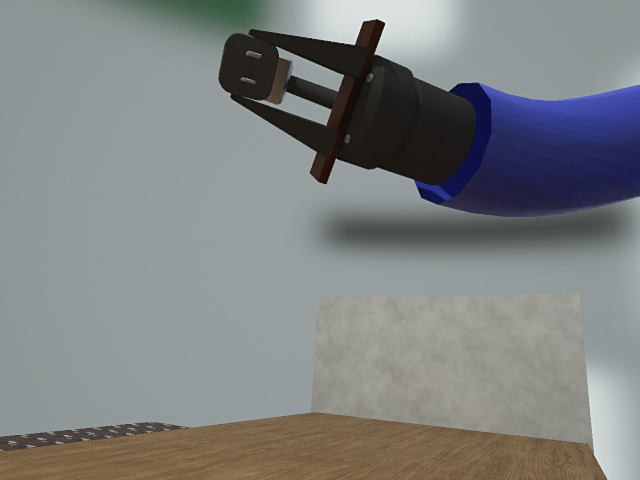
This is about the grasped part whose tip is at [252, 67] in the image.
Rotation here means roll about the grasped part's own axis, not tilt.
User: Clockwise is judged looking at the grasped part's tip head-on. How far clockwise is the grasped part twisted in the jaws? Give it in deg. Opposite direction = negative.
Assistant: -4.4
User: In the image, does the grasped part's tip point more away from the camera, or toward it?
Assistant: Toward
